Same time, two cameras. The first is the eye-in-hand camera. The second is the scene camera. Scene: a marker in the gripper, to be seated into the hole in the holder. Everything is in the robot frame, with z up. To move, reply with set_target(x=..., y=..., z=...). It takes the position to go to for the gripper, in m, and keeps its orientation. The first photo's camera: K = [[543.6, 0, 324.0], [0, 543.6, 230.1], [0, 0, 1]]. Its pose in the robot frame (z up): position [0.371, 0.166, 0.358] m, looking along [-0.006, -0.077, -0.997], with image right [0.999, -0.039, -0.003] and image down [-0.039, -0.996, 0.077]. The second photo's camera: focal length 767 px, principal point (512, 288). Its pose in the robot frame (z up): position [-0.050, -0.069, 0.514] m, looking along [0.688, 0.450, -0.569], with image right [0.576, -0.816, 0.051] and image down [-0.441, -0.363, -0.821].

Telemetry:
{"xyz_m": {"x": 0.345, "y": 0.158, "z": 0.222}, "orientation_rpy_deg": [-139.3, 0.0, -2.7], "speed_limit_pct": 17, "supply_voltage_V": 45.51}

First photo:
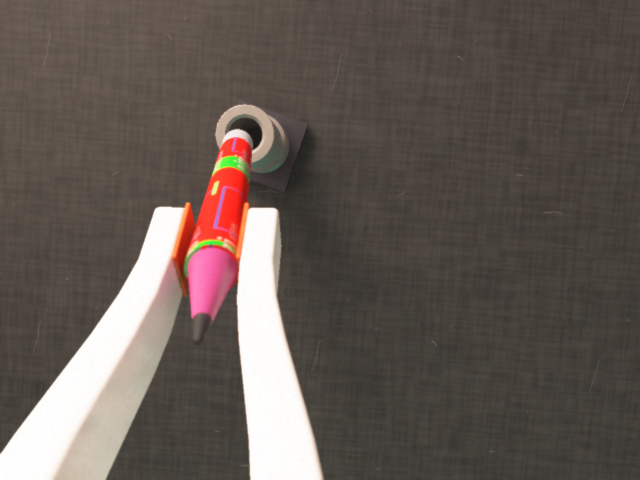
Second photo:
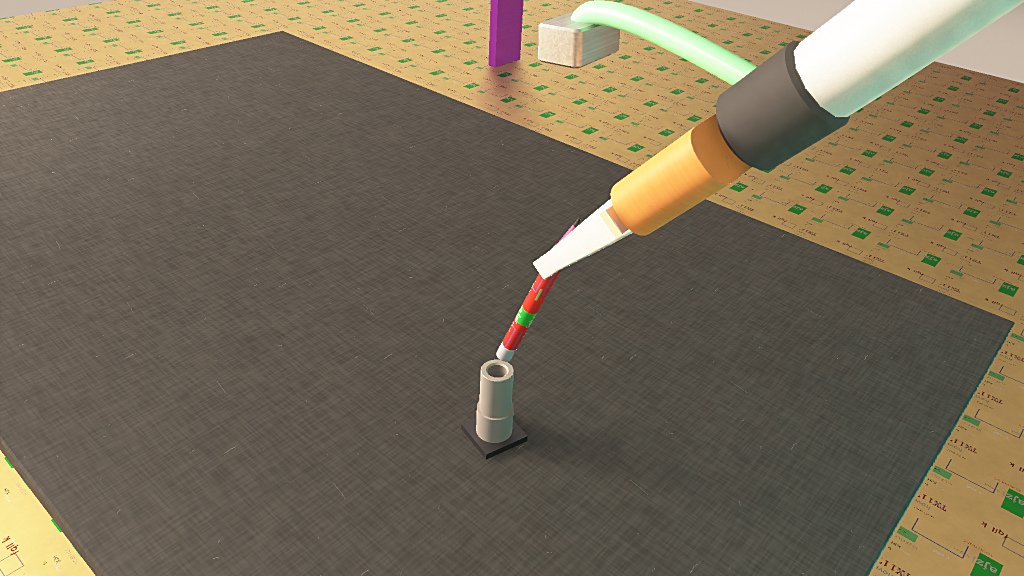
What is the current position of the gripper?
{"x": 0.345, "y": 0.158, "z": 0.222}

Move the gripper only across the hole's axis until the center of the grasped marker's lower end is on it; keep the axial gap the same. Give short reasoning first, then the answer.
Now at {"x": 0.345, "y": 0.158, "z": 0.222}
Move by {"x": 0.001, "y": 0.006, "z": 0.000}
x: 0.345 + 0.001 = 0.346
y: 0.158 + 0.006 = 0.164
z: 0.222 + 0.000 = 0.222
Answer: set_target(x=0.346, y=0.164, z=0.222)

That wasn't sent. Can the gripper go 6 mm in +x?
set_target(x=0.351, y=0.158, z=0.222)

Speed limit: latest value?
17%
